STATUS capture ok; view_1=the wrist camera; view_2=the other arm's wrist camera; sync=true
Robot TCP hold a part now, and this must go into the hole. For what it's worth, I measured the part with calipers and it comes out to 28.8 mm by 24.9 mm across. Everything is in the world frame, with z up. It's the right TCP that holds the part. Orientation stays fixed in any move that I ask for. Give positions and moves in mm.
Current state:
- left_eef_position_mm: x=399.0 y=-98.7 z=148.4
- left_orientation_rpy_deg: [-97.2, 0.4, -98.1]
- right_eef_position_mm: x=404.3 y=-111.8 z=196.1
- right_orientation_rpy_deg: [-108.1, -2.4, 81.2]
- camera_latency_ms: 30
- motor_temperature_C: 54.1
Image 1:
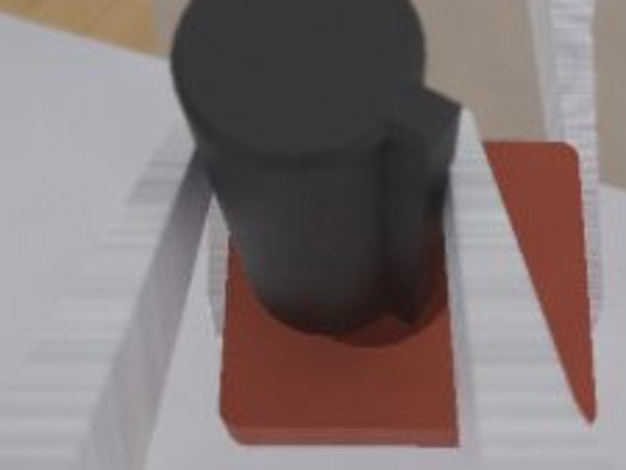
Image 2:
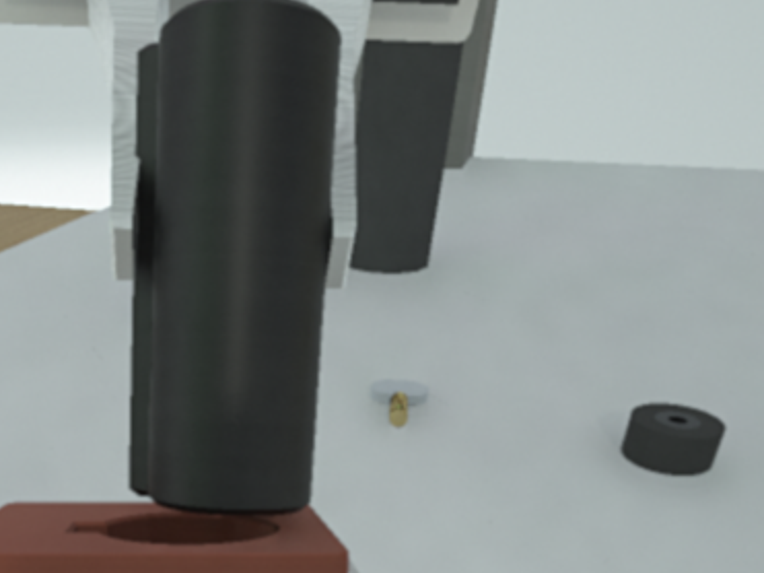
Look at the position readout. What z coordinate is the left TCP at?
148.4
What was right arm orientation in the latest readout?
[-108.1, -2.4, 81.2]
